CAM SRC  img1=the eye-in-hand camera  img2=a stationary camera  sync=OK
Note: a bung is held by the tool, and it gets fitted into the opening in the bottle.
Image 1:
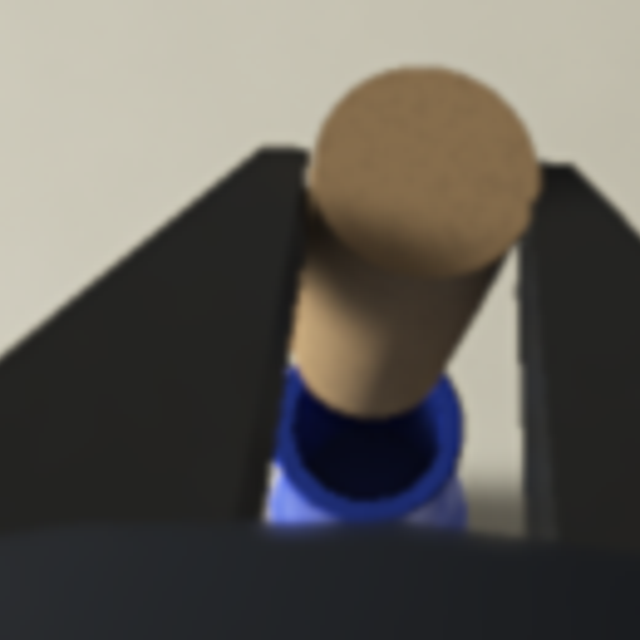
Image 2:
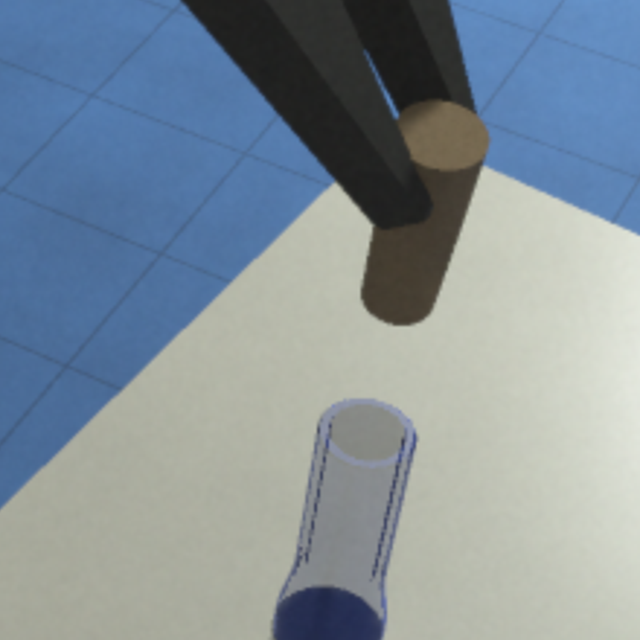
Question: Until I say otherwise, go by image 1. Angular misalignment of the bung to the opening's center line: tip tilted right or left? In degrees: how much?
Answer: Left, 5.4°
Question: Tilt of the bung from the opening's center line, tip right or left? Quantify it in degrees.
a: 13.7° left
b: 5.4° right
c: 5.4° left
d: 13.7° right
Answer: c
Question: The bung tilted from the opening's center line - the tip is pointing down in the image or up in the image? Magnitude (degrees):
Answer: Down, 4.2°
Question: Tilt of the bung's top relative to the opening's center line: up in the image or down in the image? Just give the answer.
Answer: Up
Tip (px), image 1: (371, 339)
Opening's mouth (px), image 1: (367, 426)
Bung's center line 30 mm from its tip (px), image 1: (412, 211)
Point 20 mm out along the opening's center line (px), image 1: (367, 383)
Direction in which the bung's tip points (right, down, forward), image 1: [-0.10, 0.36, 0.93]
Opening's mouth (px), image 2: (367, 432)
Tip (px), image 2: (397, 297)
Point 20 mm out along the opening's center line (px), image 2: (383, 354)
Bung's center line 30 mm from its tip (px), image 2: (431, 171)
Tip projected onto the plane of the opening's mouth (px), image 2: (369, 435)
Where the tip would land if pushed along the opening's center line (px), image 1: (372, 419)
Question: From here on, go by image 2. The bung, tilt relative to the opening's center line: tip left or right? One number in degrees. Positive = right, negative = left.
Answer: -2.5
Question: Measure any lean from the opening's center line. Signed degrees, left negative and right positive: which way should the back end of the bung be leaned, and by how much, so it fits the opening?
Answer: -2.5°
